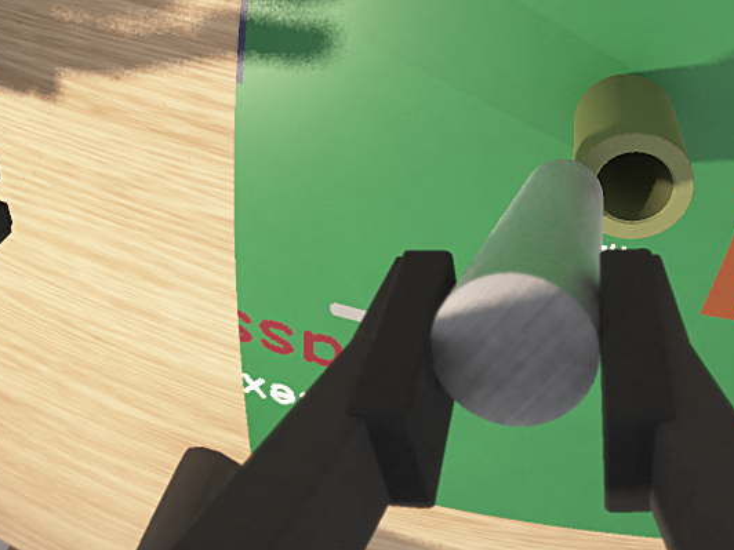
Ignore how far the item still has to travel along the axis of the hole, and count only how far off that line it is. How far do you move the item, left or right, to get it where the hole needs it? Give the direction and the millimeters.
19.8 mm right

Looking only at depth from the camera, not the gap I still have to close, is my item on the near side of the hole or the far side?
It's on the near side.

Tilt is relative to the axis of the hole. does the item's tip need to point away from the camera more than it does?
no
